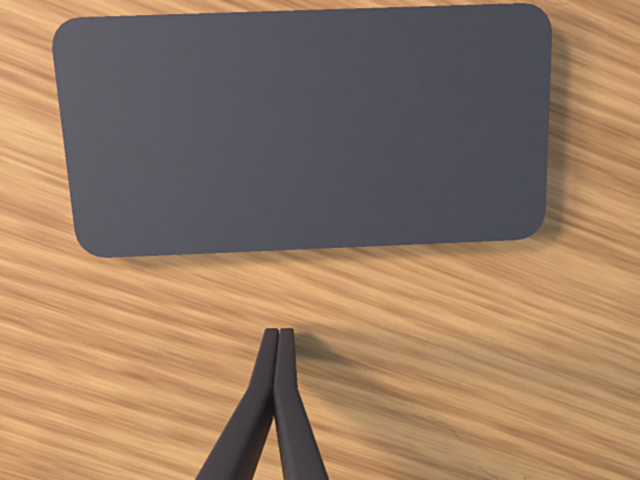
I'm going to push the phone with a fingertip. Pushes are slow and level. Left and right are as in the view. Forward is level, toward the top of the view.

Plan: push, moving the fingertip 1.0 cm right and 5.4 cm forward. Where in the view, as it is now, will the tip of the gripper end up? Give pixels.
(309, 186)

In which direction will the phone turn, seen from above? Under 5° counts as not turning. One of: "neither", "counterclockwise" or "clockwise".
neither
